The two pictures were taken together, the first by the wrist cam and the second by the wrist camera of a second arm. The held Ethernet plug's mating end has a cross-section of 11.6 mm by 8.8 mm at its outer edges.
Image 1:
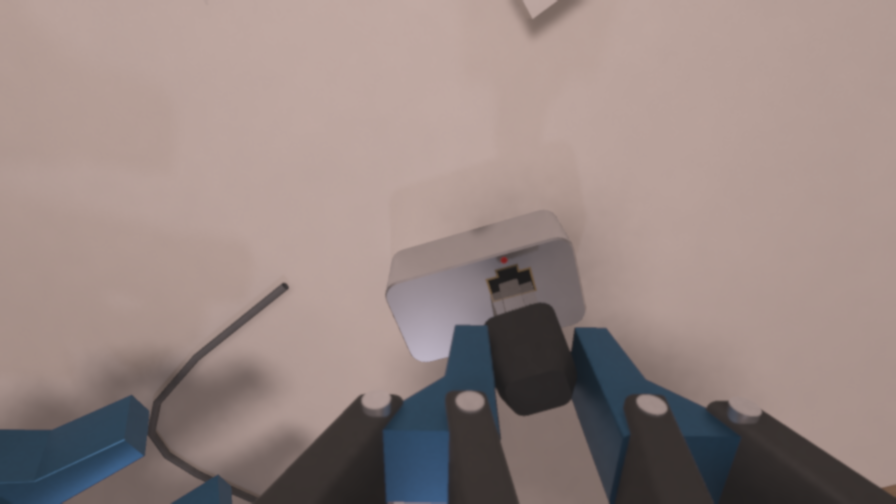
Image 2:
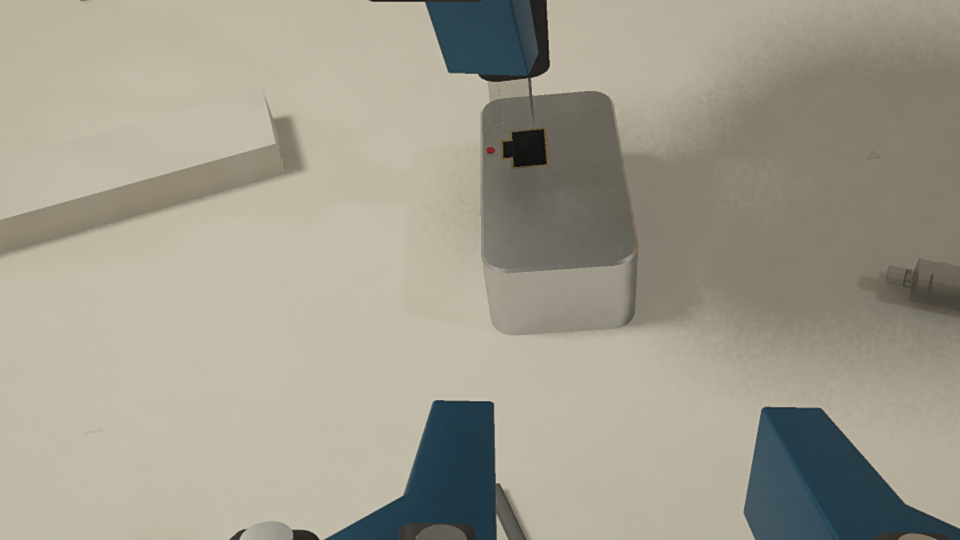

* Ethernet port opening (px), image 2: (529, 147)
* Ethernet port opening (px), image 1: (511, 284)
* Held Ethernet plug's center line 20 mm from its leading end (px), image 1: (525, 344)
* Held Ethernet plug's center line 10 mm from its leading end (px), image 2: (513, 76)
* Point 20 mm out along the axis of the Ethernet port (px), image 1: (522, 326)
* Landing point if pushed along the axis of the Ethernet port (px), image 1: (509, 279)
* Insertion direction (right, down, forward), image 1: [-0.02, -0.47, 0.88]
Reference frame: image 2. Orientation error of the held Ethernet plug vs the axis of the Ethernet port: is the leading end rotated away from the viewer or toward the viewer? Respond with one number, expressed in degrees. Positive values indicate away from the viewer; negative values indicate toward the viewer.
0
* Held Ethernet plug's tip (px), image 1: (513, 297)
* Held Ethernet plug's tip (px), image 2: (516, 115)
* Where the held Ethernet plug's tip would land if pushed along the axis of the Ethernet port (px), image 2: (519, 149)
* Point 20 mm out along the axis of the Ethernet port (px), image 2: (523, 73)
